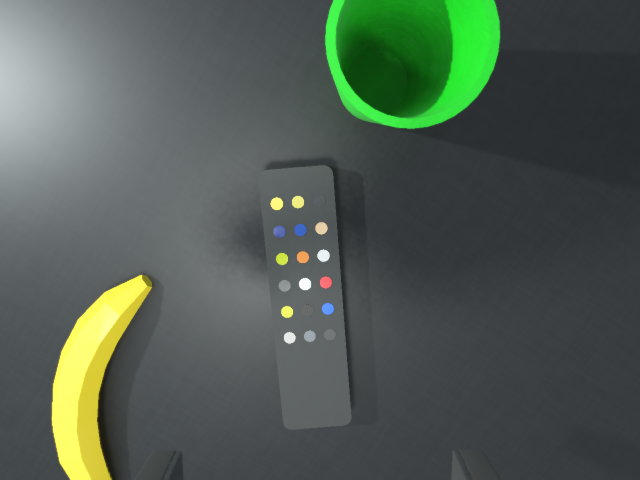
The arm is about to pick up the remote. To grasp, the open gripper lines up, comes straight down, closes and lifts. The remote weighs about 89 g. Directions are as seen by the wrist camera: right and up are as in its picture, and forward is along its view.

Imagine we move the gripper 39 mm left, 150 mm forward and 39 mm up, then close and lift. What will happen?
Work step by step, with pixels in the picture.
Open fingertips: (188, 292) and (323, 291)
Their height above the table: 3 mm
Way in: a finger hits the remote at (326, 308).
Answer: A finger hits the remote on the way in.

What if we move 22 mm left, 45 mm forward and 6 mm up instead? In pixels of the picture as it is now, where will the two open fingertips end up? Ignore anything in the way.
(160, 401) and (367, 400)

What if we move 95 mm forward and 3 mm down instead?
(235, 387) and (401, 387)

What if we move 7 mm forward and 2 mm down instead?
(191, 464) and (446, 463)

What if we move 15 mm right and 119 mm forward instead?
(270, 369) and (421, 368)

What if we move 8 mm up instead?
(183, 442) and (451, 441)
